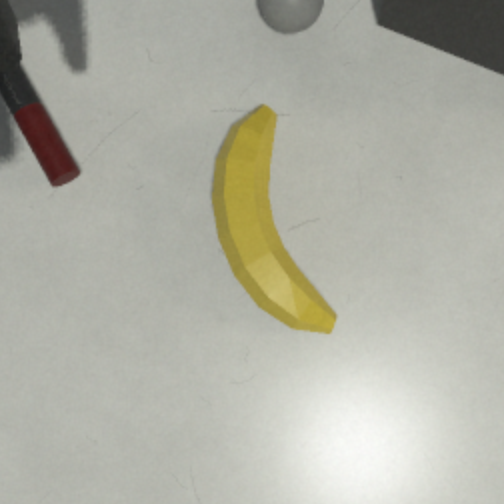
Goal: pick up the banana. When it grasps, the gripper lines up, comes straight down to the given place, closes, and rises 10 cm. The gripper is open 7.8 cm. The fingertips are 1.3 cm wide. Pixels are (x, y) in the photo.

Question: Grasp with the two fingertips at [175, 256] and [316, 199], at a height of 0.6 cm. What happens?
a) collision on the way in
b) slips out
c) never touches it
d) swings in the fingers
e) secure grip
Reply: e
